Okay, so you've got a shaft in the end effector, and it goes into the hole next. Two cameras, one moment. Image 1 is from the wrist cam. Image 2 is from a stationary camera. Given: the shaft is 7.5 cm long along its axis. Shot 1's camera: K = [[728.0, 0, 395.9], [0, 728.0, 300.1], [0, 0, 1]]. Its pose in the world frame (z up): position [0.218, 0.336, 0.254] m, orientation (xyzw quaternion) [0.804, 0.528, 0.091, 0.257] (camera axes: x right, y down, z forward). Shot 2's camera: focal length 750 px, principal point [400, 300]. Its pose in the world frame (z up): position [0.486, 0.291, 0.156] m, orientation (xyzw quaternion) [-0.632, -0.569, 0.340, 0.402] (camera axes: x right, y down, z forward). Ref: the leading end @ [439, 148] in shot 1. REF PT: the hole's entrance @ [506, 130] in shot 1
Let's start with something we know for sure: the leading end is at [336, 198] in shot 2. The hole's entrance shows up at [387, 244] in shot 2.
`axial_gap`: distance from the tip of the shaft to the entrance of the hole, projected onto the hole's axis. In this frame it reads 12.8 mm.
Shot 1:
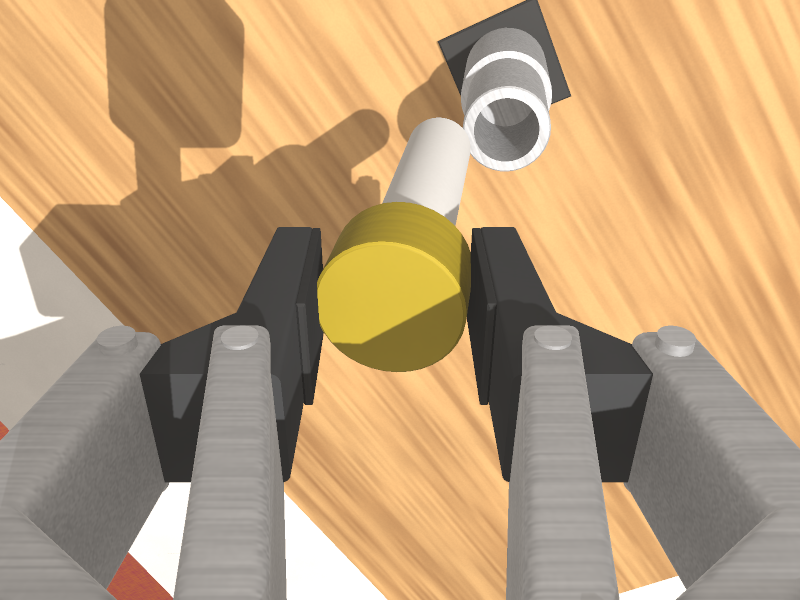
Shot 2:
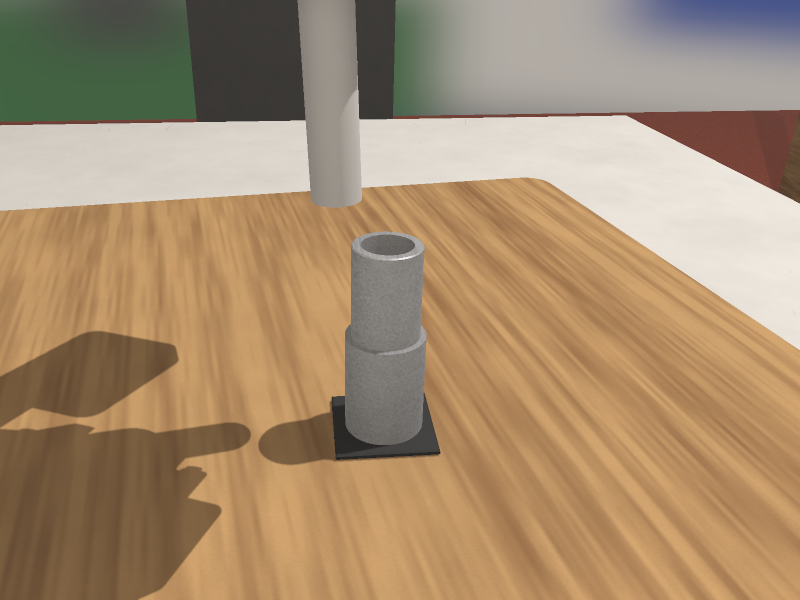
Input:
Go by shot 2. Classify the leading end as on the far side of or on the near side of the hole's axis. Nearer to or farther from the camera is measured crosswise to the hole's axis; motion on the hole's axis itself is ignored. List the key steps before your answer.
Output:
Shot 2: leading end at [336, 198], hole at [387, 244]
Shot 1: leading end at [439, 148], hole at [506, 130]
Let g be the gap along the axis, d the offset away from shot 2's camera, and s the offset to the right in shot 2
s ≈ -15.7 mm
In shot 2 it looks 13.5 mm out along the axis: 0.92 g + 0.38 d + 0.01 s = 13.5
In shot 1 it looks 3.5 mm out along the axis: 0.3 g - 0.92 d - 0.26 s = 3.5
Solving: g = 12.9 mm, d = 4.8 mm
Answer: Far side
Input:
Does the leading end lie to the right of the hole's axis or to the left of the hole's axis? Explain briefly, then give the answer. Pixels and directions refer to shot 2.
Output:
Leading end at [336, 198], hole at [387, 244]
Gap along the axis ≈ 12.8 mm
Pushed straight in, it lands at [336, 238]
Its miss has a component of 50.8 px left
Scale that way ≈ 3.24 px/mm
Offset = 50.8 / 3.24 = 15.7 mm
Answer: Left
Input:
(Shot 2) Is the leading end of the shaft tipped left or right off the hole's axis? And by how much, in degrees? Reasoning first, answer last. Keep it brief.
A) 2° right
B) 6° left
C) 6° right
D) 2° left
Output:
Leading end at [336, 198]
50 mm back along its center line: [327, 24]
If it were straight, that would be at [334, 24]
The difference has a component of 7.1 px left
At about 3.67 px/mm, that's 7.1 / 3.67 = 1.9 mm
Its rear end leans asin(1.9 / 50) = 2° that way, so its leading end points right
Answer: A
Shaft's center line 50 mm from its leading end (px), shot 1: [410, 241]
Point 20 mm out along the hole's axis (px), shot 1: [506, 157]
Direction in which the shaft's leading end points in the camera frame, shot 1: [0.16, -0.53, 0.84]
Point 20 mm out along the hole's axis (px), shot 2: [389, 181]
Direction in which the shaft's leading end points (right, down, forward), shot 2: [0.01, 0.89, 0.46]
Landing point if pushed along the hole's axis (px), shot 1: [442, 132]
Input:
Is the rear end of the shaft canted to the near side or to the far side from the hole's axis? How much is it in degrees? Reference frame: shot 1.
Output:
Far side, 1°
